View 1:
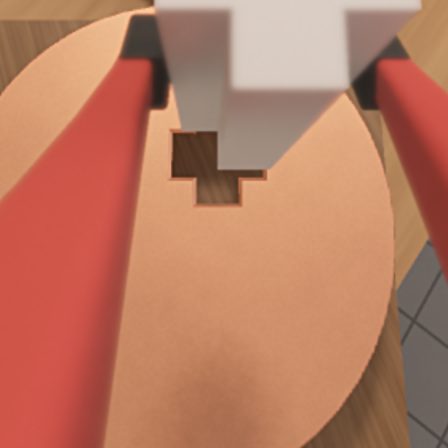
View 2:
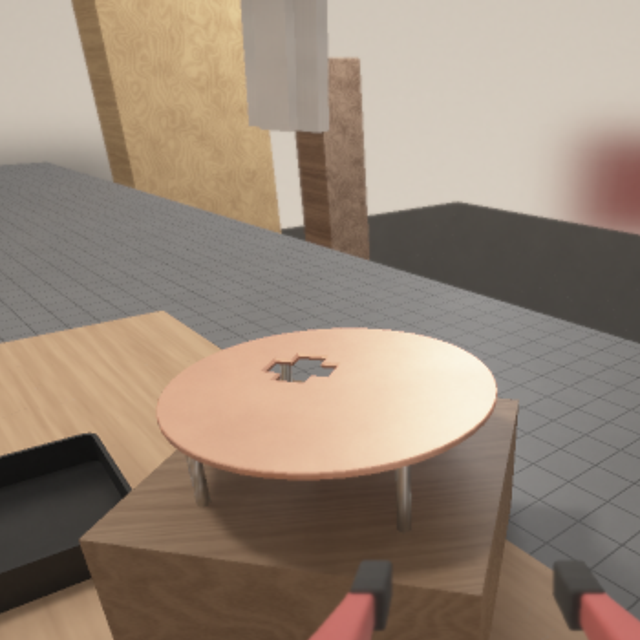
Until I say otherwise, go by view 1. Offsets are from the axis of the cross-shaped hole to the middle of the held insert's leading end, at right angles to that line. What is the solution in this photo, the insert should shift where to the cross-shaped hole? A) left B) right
A
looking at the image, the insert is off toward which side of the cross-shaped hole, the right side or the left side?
the right side
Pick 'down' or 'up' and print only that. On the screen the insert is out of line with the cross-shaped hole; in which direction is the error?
down
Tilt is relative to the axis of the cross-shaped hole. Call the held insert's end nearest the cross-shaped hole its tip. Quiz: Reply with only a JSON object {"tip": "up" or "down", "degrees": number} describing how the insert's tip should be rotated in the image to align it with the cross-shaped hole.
{"tip": "down", "degrees": 4}
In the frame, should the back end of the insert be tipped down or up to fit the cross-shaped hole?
up
